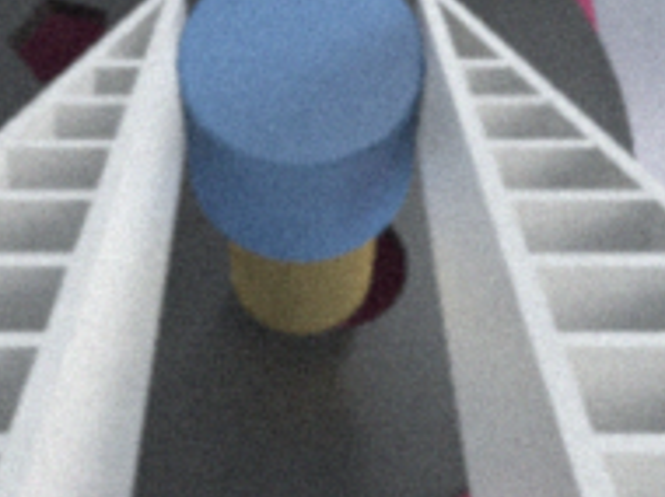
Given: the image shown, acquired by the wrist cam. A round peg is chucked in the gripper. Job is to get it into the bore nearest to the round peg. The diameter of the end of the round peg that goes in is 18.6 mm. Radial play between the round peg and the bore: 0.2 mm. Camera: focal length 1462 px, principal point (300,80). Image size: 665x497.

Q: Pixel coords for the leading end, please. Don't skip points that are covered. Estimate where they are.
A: (301,271)
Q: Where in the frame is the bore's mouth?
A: (340,263)
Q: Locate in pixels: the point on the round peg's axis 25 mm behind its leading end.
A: (301,189)
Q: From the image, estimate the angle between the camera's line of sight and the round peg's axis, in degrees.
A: 23
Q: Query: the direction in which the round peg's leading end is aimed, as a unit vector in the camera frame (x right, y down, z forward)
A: [0.00, 0.51, 0.86]
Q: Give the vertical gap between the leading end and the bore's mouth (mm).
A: 7
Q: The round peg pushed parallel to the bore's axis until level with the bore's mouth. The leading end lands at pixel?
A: (301,291)
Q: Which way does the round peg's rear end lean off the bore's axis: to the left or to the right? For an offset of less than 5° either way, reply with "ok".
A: ok
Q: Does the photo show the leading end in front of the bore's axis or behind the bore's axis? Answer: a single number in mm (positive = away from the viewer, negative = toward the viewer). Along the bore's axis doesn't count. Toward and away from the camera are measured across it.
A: -4
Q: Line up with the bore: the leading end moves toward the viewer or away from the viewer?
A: away
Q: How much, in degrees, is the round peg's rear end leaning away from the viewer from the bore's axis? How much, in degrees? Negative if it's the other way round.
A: 0
